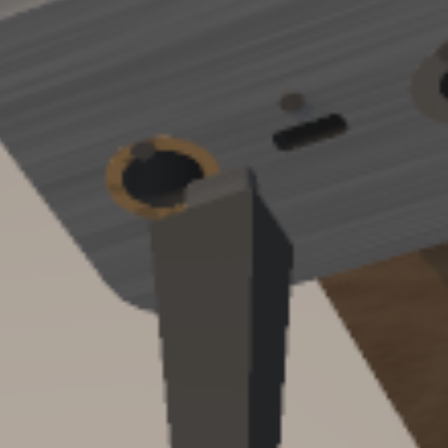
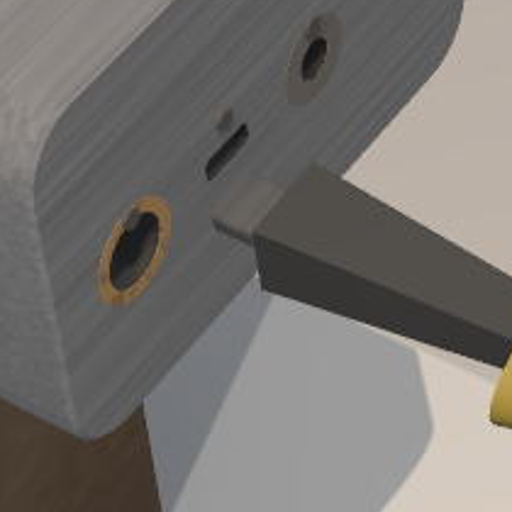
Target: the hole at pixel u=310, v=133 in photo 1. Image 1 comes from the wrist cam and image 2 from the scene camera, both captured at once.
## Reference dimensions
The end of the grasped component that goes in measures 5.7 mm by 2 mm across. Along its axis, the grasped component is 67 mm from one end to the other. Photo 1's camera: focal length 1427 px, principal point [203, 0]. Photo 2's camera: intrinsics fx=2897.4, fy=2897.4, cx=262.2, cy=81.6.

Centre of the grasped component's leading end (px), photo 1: [221, 181]
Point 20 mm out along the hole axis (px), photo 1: [326, 330]
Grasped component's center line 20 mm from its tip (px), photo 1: [223, 395]
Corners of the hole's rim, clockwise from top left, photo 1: [269, 134], [340, 111], [350, 131], [280, 153]
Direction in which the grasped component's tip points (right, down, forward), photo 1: [0.00, -0.62, 0.78]
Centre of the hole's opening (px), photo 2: [226, 152]
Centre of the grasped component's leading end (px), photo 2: [231, 200]
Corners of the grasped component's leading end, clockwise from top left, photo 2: [250, 169], [252, 185], [213, 231], [210, 215]
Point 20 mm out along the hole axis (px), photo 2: [425, 239]
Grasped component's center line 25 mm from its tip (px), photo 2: [491, 317]
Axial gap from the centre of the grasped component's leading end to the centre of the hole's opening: 5.5 mm
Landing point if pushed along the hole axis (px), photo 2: [177, 175]
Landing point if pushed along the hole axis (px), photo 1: [220, 132]
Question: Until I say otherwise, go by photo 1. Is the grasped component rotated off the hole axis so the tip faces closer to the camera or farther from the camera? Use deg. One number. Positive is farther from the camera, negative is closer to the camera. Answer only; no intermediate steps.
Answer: 0.0
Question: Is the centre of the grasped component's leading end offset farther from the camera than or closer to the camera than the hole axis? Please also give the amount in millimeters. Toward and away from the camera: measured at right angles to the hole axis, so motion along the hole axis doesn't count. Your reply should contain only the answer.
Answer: Closer, 0.5 mm
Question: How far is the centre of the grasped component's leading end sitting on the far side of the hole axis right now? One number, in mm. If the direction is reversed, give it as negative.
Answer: -0.5
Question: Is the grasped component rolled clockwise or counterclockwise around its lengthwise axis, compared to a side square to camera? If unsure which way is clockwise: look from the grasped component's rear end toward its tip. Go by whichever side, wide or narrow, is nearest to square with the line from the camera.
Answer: Counterclockwise
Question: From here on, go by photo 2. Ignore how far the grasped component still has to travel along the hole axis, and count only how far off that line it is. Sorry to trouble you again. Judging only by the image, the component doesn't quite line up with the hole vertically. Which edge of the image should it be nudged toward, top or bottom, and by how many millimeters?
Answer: Top, 3.5 mm
